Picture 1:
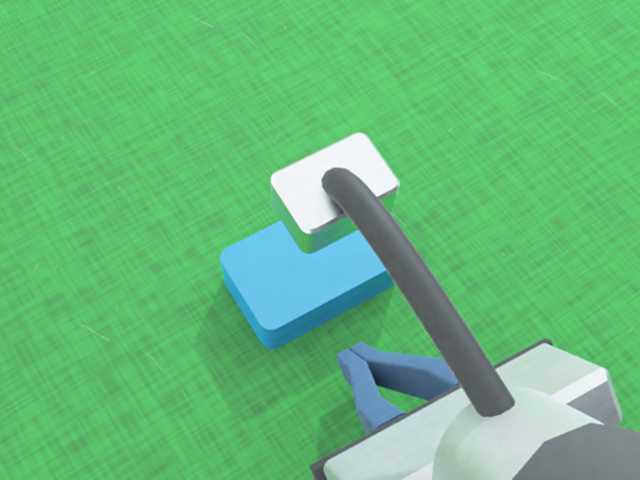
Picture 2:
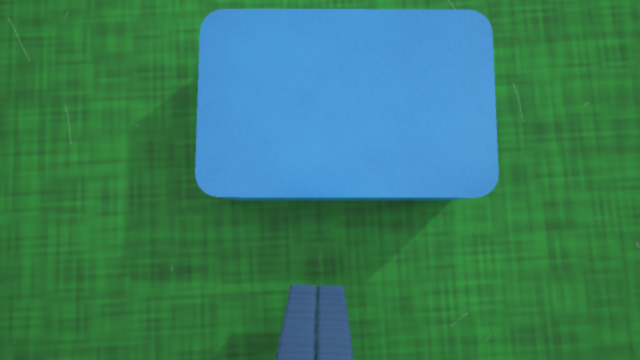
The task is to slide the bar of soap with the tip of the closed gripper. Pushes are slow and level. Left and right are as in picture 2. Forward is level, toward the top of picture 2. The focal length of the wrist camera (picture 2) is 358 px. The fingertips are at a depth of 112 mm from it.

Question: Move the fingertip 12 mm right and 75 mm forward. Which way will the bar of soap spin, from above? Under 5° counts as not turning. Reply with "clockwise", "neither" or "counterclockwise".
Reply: neither
